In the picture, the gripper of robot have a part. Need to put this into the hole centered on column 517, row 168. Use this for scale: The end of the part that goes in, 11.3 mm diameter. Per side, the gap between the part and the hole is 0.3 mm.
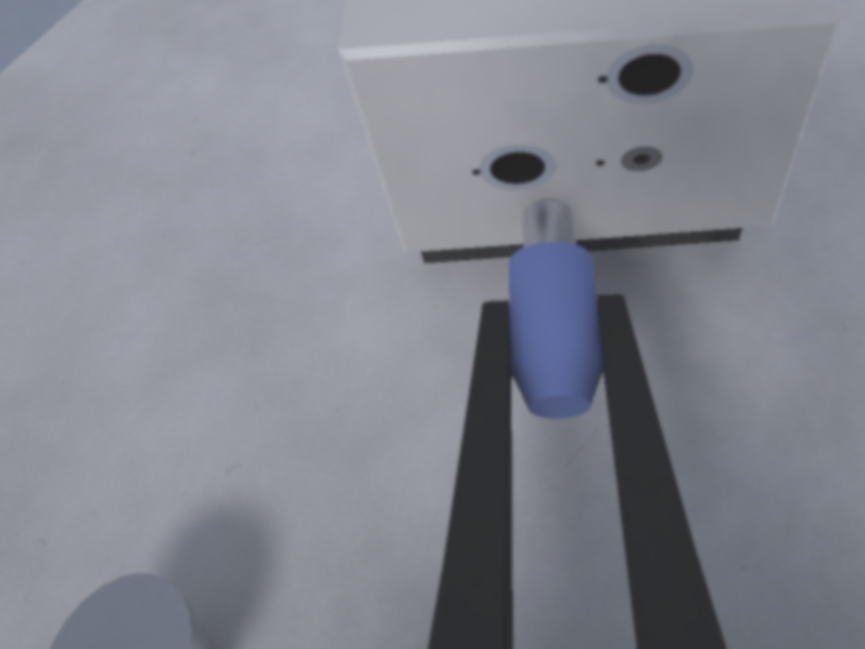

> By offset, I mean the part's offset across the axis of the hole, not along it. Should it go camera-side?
Yes.
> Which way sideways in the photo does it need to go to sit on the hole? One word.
left
